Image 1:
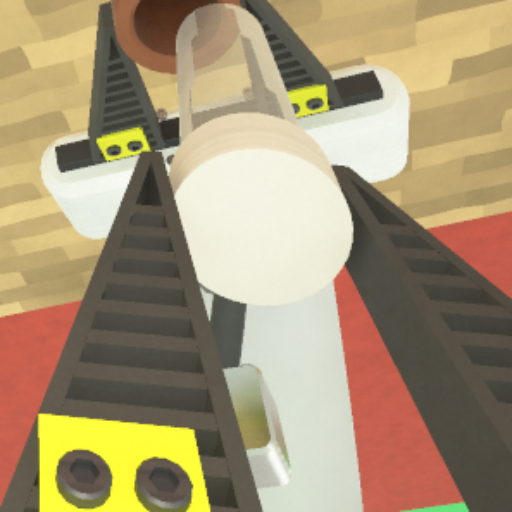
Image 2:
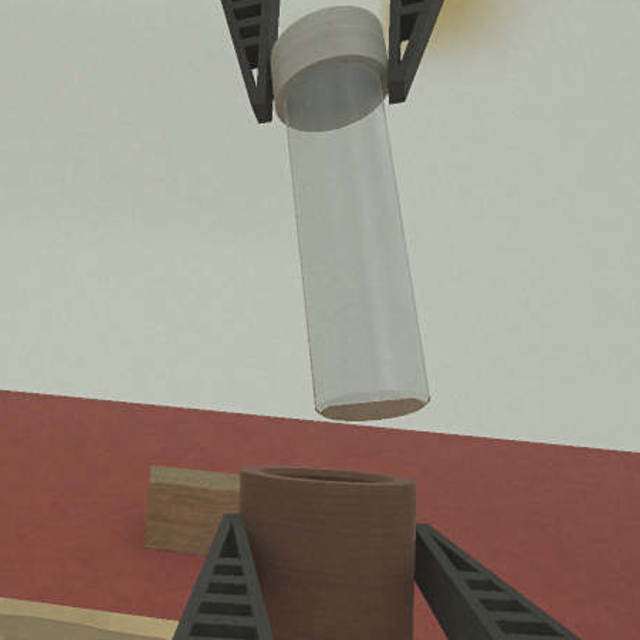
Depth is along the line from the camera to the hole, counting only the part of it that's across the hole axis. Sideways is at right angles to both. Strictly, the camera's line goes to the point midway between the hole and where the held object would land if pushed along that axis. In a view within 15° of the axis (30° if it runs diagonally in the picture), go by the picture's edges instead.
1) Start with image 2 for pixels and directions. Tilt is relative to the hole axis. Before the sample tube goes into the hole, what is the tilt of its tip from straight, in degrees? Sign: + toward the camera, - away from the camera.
+13.9°
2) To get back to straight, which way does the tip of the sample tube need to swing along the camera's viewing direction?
Away from the camera
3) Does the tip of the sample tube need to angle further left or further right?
Further left
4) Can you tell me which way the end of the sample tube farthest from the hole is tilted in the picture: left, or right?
Left
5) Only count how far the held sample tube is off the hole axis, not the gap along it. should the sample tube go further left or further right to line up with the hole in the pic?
further left
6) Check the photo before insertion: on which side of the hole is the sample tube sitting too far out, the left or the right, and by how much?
The right, 9 mm
